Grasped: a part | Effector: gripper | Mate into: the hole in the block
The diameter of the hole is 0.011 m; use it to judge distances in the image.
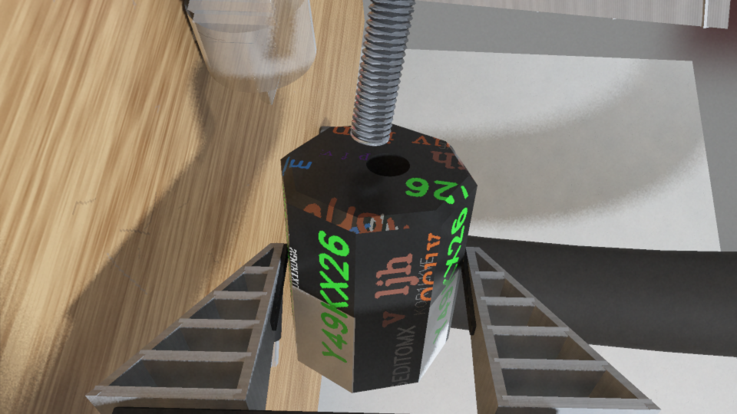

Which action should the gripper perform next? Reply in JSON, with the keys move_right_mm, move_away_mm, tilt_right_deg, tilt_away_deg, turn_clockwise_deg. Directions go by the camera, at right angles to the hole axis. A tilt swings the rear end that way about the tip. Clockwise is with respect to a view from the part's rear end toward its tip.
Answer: {"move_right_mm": 5.0, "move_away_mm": -2.2, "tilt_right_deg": -7, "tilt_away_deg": -3, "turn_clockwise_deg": 0}
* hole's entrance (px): (388, 164)
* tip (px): (369, 137)
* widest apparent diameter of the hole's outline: 44 px
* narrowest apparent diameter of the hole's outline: 23 px
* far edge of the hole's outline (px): (388, 153)
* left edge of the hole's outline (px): (366, 163)
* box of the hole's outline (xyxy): [366, 153, 410, 176]
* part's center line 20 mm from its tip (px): (382, 57)
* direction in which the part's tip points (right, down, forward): [-0.15, 0.82, 0.55]
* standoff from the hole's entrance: 6 mm
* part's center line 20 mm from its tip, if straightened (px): (372, 58)
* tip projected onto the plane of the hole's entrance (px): (368, 159)
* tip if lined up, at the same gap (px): (389, 142)
